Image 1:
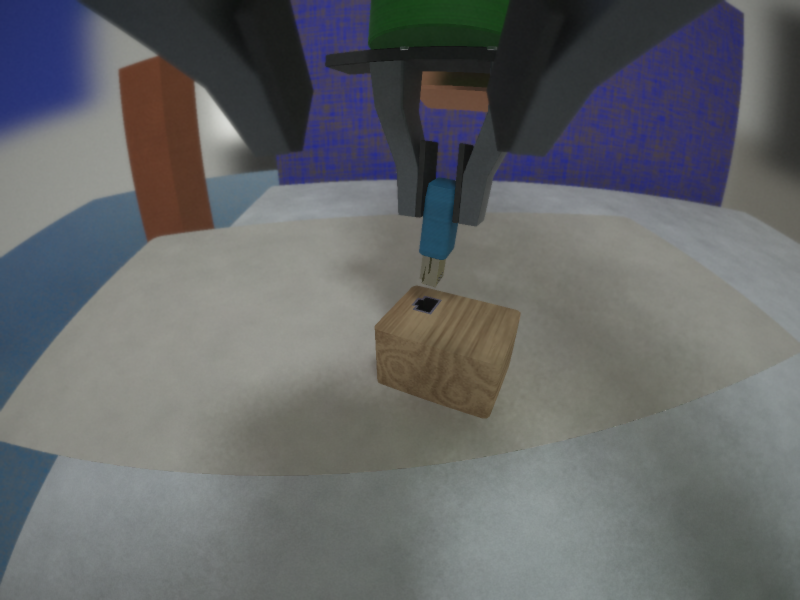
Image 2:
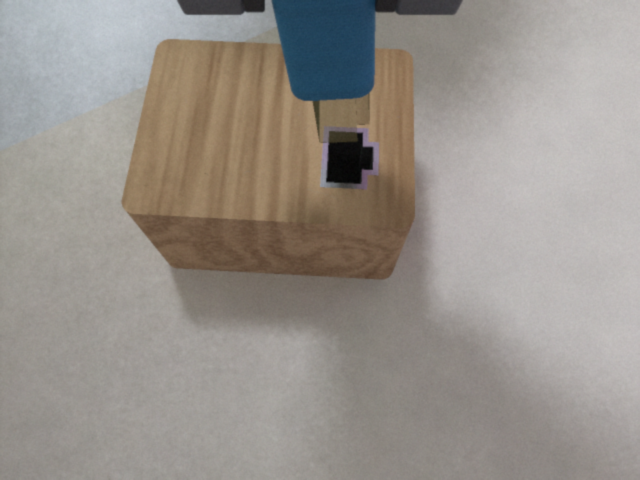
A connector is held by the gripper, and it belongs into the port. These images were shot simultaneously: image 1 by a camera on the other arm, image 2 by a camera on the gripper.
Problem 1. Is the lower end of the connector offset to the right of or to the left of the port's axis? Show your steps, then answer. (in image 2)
Tip at [337, 115], port at [345, 157]
Gap along the axis ≈ 13.9 mm
Pushed straight in, it lands at [335, 156]
Its miss has a component of 9.3 px to the left
Scale that way ≈ 4.92 px/mm
Offset = 9.3 / 4.92 = 1.9 mm
=> left
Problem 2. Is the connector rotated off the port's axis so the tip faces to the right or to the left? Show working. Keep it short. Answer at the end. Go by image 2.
Tip at [337, 115]
20 mm back along its center line: [329, 31]
If it were straight, that would be at [342, 30]
The difference has a component of 12.6 px to the left
At about 7.01 px/mm, that's 12.6 / 7.01 = 1.8 mm
Its tail end leans asin(1.8 / 20) = 5° that way, so its tip points to the right
=> right
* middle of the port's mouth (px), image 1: [427, 304]
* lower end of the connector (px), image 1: [432, 280]
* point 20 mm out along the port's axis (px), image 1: [429, 267]
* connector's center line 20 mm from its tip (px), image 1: [438, 240]
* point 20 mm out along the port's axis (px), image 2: [350, 94]
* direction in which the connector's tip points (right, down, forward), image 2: [0.09, 0.38, 0.92]
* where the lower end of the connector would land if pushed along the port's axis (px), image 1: [431, 305]
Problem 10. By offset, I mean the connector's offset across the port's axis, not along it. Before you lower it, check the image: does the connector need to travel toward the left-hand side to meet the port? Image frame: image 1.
Yes
